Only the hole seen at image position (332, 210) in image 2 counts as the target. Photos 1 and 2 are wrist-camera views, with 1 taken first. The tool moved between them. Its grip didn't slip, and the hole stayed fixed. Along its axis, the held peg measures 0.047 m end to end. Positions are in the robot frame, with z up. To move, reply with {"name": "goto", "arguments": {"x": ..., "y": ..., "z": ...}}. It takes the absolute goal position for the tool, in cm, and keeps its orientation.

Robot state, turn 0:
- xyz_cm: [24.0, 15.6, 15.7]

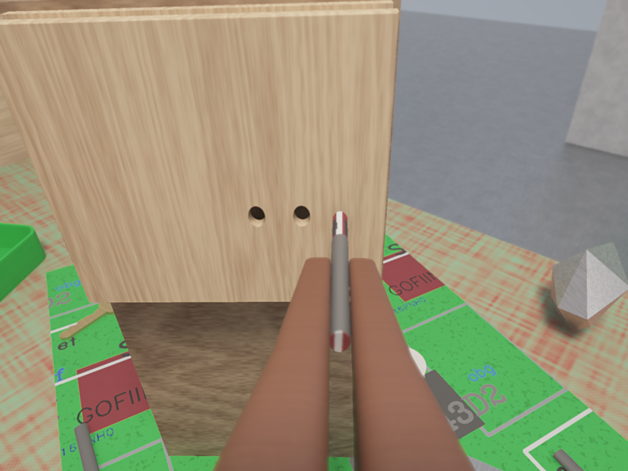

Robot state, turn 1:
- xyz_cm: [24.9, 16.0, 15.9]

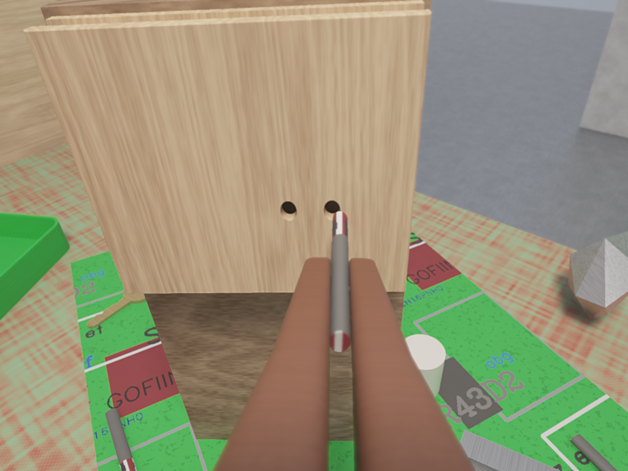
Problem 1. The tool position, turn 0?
[24.0, 15.6, 15.7]
